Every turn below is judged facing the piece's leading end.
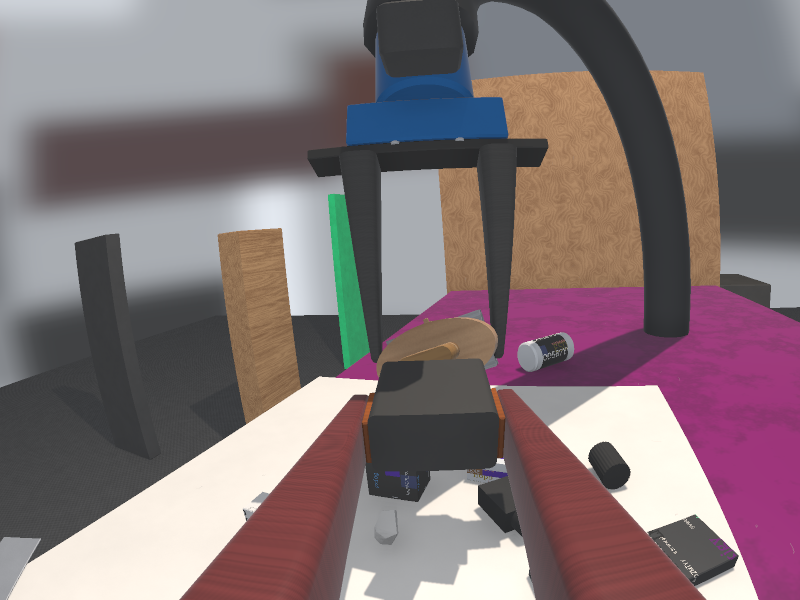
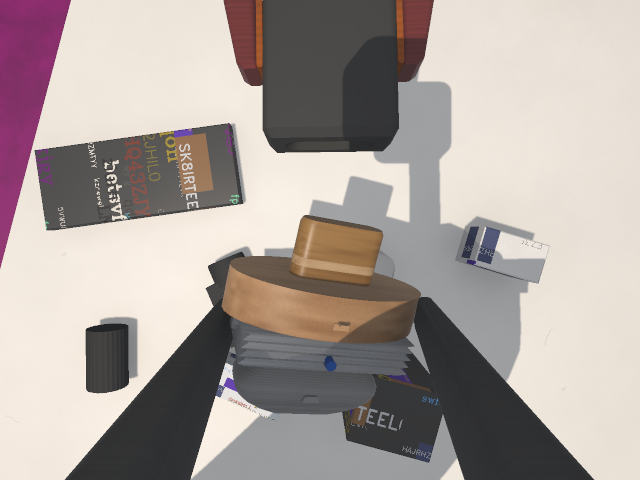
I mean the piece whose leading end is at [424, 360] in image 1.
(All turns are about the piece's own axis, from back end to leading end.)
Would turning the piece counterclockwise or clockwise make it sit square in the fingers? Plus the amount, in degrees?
clockwise, 16.8°
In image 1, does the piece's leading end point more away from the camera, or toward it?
toward
